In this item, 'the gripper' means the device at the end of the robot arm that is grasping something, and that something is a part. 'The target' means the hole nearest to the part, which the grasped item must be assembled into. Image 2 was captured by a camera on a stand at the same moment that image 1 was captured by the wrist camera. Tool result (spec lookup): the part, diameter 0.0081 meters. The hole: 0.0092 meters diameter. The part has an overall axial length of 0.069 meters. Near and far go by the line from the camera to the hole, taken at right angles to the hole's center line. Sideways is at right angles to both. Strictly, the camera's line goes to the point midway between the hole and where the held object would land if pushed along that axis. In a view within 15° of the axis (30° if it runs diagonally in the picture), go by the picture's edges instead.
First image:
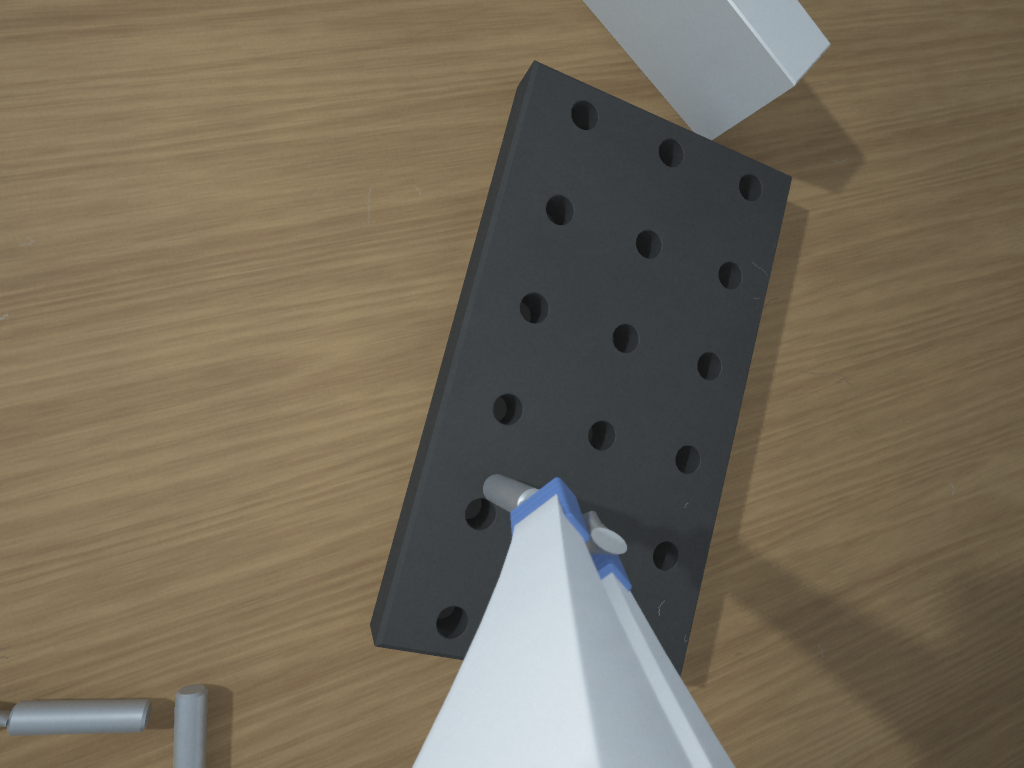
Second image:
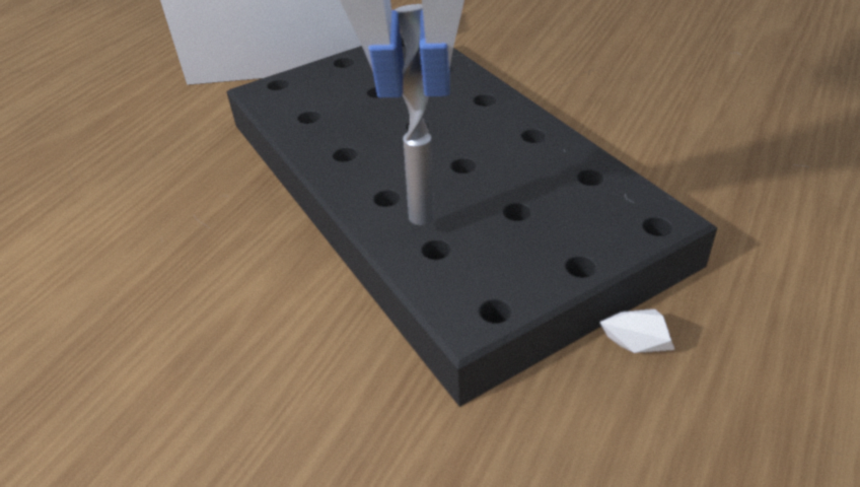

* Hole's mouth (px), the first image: [480, 514]
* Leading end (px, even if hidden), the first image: [495, 488]
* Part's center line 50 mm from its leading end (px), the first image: [566, 520]
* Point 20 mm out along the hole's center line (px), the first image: [499, 527]
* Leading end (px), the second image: [421, 218]
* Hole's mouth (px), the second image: [436, 249]
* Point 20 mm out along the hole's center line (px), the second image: [432, 200]
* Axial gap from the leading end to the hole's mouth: 6.3 mm
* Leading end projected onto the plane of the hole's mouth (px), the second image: [422, 233]
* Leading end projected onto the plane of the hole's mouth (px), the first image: [490, 485]
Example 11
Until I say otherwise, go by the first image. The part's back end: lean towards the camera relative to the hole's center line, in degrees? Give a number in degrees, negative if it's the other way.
-1
